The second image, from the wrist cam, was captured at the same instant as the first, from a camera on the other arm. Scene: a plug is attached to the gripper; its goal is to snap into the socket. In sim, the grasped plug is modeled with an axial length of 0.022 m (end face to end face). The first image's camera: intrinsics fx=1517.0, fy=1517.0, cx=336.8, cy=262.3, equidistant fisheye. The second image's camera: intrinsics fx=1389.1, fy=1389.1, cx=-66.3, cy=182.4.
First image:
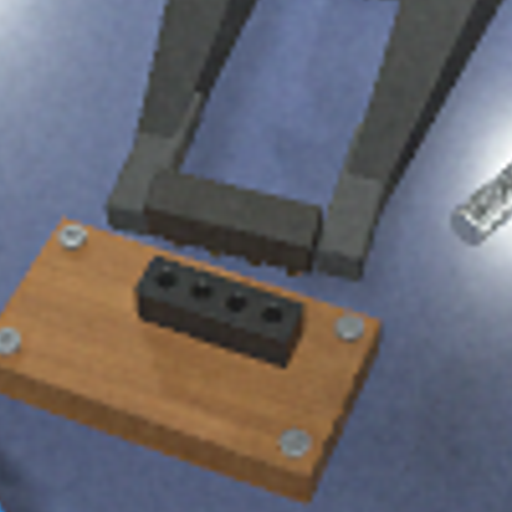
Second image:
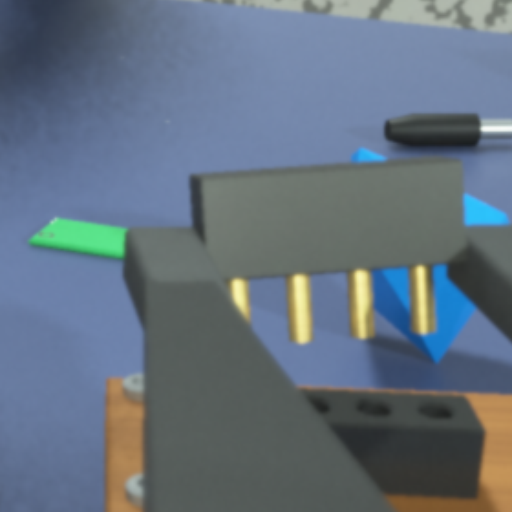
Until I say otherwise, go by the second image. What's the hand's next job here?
Swing the plug's rear end 8 deg right and 12 deg towards the camera, pivoting on its leading end. Roll it 7 deg clockwise, as seen from its rear end. Shift the plug 2.3 mm right and 3.5 mm away from the camera. Then push it straight in.
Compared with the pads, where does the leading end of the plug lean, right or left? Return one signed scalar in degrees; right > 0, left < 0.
4
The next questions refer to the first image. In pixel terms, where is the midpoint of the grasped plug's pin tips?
(236, 255)
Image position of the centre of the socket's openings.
(218, 296)
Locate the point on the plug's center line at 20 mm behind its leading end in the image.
(233, 211)
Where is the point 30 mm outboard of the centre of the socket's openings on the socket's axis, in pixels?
(213, 200)
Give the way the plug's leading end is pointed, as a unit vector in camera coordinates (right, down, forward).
[-0.03, 0.42, 0.91]
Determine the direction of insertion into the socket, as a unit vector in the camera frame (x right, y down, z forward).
[-0.03, 0.63, 0.78]
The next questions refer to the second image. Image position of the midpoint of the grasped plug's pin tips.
(331, 338)
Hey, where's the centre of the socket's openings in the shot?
(343, 405)
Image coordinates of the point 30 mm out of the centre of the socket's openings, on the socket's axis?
(362, 194)
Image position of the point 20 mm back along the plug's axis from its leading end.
(323, 185)
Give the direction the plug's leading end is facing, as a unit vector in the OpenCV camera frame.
[0.07, 1.00, 0.07]
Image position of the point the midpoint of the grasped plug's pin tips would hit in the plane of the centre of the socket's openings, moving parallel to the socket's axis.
(325, 415)
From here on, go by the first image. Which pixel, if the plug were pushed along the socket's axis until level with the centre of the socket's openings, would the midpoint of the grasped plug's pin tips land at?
(237, 289)
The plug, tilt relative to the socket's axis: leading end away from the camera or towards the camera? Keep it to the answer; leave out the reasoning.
Away
